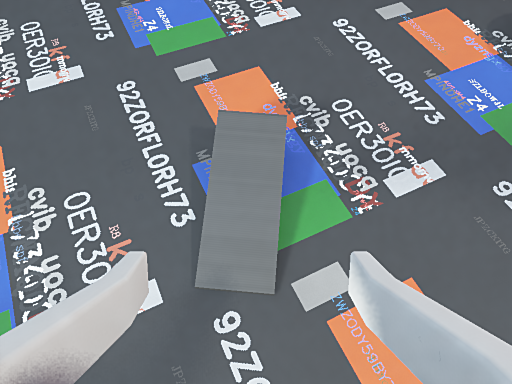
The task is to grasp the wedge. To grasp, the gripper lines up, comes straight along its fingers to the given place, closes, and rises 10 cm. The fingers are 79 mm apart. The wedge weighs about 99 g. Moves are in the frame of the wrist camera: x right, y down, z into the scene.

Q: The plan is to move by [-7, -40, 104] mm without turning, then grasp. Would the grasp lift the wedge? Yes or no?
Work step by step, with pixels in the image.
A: Open fingertips: [183, 179] and [301, 180]
Their height above the table: 20 mm
Way in: clear.
The fingers overlap it by 8 mm from their tips.
Width at the pads: 49 mm
Once gripped, the pads press on it about 10° from head-on.
Weight: about 99 g
Center of mass: [246, 180]
The pads can hold that.
Answer: Yes
